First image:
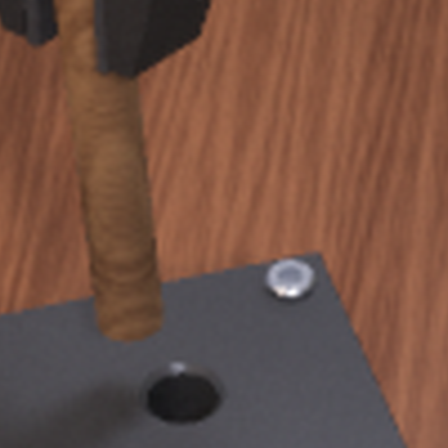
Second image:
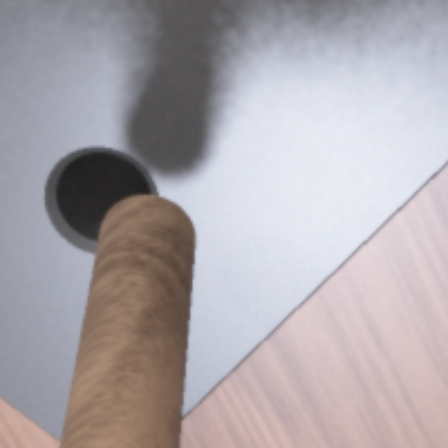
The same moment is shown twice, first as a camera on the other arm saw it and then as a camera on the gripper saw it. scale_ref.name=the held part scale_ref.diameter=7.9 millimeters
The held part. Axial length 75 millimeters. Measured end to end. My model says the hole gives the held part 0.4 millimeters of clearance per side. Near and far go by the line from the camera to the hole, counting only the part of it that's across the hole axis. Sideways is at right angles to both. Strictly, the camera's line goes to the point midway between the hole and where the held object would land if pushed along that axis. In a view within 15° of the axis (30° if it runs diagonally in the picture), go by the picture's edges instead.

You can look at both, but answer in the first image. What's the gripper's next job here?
Tilt the held part's rear end 3° right and 4° toward the camera, pivoting on its leading end. Shift the held part 6 mm right and 2 mm toward the camera. Then push it straight in.
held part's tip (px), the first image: [130, 319]
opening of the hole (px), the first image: [182, 393]
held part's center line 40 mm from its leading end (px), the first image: [95, 31]
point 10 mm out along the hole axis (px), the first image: [180, 333]
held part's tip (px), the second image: [147, 238]
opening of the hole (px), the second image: [102, 202]
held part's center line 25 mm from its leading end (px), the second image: [125, 407]
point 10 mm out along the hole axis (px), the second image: [81, 252]
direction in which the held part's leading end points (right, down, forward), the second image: [0.03, -0.60, 0.80]
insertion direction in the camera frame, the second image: [0.12, -0.57, 0.81]
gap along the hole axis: 11 mm
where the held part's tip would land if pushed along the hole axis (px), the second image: [166, 185]
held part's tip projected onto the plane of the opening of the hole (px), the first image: [134, 383]
